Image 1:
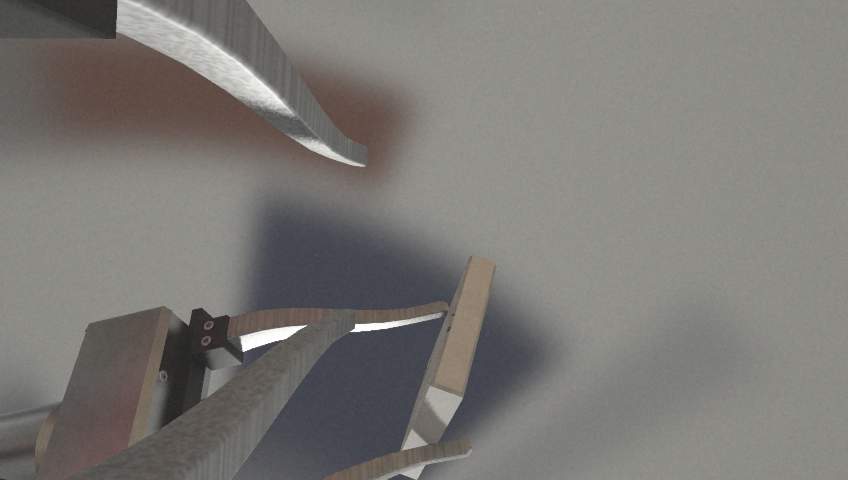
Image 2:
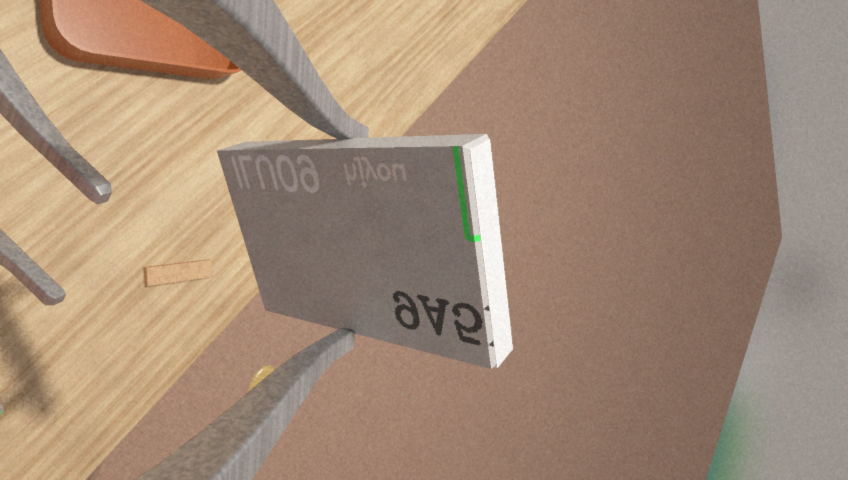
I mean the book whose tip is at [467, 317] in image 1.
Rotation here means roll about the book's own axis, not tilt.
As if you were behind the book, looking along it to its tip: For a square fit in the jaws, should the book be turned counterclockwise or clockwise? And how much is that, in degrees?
clockwise, 23 degrees

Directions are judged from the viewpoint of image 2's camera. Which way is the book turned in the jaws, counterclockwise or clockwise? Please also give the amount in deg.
counterclockwise, 23 degrees
